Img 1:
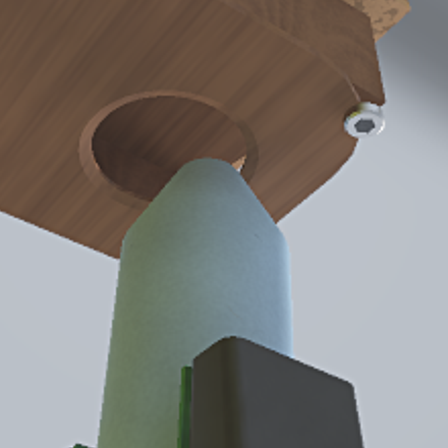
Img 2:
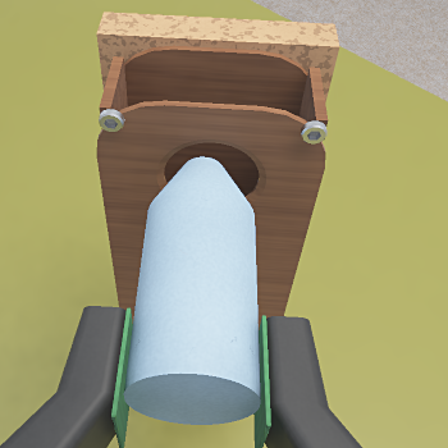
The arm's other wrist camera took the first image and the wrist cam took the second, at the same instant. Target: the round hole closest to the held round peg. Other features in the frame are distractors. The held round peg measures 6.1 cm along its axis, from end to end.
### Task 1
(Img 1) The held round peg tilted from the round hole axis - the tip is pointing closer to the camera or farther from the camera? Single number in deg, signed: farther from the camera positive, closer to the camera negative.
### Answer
0
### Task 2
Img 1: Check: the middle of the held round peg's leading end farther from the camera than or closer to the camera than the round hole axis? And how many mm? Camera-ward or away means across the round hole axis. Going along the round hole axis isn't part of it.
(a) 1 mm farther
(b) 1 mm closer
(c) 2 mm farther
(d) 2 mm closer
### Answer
c
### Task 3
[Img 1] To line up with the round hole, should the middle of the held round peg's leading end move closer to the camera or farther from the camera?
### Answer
Closer
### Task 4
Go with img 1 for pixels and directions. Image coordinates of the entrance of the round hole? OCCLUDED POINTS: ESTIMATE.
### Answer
(168, 157)
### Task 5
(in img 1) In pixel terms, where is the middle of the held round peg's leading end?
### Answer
(208, 180)
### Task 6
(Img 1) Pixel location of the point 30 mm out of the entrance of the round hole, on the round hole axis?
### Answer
(160, 302)
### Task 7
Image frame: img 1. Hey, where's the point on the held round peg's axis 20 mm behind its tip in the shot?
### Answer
(204, 275)
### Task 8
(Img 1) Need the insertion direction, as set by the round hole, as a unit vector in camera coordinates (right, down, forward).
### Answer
[0.03, -0.73, 0.68]
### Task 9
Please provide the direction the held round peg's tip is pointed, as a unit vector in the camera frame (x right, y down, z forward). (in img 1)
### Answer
[0.05, -0.73, 0.68]
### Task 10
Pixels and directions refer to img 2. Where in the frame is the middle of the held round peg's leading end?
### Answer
(203, 171)
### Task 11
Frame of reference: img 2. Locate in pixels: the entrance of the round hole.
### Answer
(211, 179)
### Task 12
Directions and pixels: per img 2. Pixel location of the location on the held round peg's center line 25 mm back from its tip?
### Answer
(199, 248)
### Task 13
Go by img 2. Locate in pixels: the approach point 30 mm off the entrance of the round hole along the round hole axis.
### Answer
(206, 269)
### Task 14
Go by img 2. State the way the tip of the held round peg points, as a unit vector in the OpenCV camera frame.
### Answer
[0.05, -0.73, 0.68]
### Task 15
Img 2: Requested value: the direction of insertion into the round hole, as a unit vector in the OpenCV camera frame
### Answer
[0.07, -0.72, 0.69]
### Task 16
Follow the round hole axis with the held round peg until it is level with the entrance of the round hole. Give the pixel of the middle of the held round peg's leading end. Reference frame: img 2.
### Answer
(204, 162)
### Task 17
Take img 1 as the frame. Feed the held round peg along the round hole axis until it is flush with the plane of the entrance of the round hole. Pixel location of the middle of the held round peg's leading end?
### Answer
(208, 165)
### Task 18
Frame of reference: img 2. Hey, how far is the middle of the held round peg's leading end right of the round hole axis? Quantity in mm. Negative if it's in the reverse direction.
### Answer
-2
